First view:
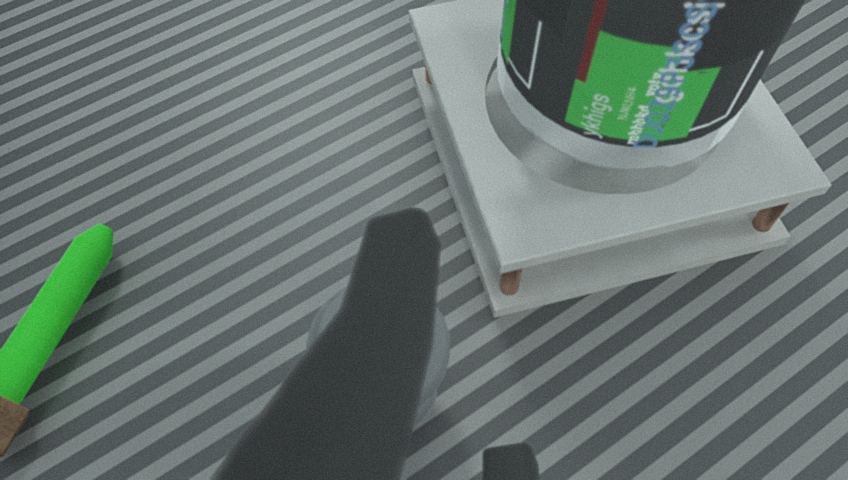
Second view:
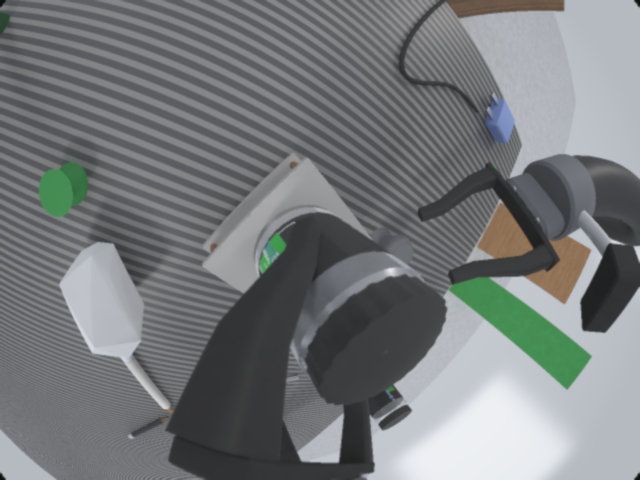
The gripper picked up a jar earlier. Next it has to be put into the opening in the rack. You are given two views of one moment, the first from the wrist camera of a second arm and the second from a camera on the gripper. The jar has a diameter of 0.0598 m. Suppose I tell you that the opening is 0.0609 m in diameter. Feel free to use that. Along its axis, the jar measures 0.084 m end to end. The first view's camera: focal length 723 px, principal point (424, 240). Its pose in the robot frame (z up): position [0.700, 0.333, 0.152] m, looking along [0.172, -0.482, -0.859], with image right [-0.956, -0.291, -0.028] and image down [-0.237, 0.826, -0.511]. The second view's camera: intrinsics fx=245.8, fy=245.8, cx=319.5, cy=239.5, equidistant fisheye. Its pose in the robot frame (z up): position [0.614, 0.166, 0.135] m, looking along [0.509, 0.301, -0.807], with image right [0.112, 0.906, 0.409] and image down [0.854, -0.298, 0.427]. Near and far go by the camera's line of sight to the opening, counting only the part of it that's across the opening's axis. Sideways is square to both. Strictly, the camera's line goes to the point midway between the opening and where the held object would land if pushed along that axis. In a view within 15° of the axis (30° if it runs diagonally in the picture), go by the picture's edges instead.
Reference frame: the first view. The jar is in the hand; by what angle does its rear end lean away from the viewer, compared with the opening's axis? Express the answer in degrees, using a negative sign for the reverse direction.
-1
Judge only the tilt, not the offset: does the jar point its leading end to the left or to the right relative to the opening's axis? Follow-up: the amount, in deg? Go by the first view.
1 degree left
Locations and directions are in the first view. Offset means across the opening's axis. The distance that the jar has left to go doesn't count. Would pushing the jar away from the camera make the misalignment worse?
Yes
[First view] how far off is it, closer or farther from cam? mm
farther, 1 mm
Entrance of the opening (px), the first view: (603, 96)
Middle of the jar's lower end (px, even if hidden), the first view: (616, 76)
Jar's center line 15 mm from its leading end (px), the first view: (631, 31)
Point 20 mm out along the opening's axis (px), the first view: (619, 37)
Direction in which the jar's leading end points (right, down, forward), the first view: [0.01, 0.49, 0.87]
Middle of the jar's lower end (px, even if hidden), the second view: (303, 254)
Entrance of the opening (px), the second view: (301, 251)
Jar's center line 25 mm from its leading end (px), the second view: (321, 276)
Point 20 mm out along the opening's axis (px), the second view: (314, 267)
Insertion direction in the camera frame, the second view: [-0.41, -0.43, 0.81]
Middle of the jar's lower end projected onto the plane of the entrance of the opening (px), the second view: (299, 249)
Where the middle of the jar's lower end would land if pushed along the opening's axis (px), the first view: (611, 95)
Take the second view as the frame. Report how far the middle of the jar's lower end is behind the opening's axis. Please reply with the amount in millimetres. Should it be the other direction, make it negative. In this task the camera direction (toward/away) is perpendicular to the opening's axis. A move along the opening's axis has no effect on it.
-2
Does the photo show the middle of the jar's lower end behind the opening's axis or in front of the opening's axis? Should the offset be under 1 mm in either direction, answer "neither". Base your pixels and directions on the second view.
In front
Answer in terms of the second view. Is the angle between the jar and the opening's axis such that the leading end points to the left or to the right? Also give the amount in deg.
1 degree left
